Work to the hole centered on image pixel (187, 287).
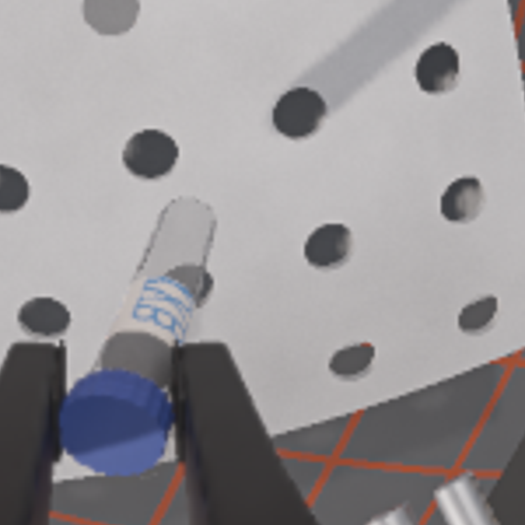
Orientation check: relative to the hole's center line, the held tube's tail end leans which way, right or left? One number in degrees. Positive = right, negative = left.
-13.2

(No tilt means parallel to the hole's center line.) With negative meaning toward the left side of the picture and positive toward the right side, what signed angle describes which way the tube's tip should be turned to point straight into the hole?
-13.2°

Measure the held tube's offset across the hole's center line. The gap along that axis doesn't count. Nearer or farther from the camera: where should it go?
farther

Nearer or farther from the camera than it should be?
nearer

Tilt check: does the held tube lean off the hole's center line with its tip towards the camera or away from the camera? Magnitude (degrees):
1.1° towards

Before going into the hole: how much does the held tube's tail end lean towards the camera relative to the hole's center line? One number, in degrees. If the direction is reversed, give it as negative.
-1.1

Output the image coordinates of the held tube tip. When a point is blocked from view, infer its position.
(188, 221)

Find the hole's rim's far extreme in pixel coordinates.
(191, 310)

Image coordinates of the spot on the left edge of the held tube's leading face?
(163, 223)

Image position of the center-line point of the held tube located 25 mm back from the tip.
(167, 282)

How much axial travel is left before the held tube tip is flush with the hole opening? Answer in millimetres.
17.2 mm

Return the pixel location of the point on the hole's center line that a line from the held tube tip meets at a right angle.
(194, 323)

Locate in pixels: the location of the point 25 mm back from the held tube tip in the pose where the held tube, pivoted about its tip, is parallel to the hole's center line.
(200, 275)

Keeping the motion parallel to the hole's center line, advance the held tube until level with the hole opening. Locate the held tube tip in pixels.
(181, 192)
